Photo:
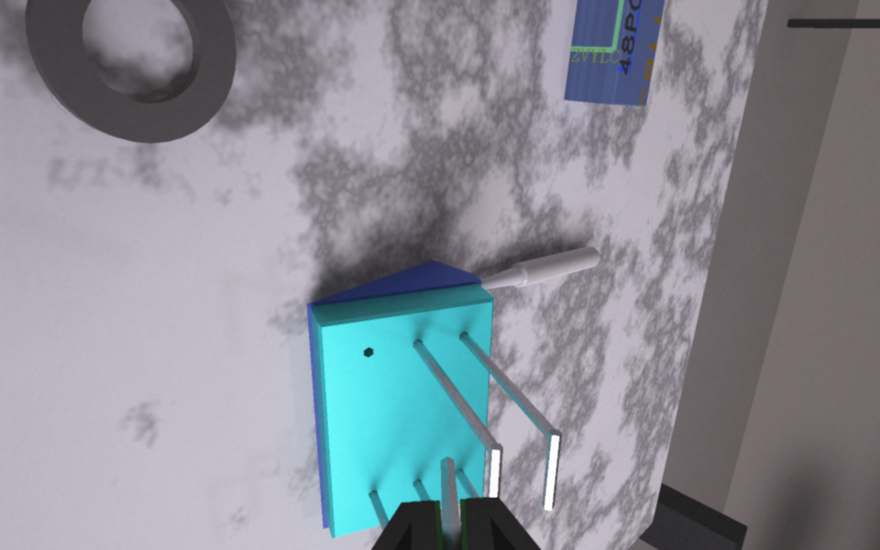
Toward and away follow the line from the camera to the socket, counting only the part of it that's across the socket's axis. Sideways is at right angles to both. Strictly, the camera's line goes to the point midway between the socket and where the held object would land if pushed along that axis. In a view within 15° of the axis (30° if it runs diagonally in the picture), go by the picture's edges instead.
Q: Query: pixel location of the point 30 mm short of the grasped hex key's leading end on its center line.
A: [451, 531]
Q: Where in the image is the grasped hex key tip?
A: [447, 463]
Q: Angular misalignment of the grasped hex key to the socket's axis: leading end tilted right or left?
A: right
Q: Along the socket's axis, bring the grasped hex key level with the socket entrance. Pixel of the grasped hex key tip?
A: [364, 324]
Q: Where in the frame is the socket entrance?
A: [368, 352]
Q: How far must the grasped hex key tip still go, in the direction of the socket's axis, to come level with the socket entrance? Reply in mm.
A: 64.5 mm
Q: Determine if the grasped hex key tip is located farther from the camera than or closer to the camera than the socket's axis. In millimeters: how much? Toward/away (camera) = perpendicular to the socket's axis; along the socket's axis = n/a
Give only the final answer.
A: closer, 8.9 mm
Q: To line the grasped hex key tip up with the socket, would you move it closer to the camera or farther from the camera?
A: farther
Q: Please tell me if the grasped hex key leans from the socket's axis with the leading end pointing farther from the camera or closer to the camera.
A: farther
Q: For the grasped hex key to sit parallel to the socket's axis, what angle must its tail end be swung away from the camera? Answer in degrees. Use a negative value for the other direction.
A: +28.1
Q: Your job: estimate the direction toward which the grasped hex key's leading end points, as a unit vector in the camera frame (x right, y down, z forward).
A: [-0.01, -0.01, 1.00]
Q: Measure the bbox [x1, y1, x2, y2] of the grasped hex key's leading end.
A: [440, 456, 454, 471]
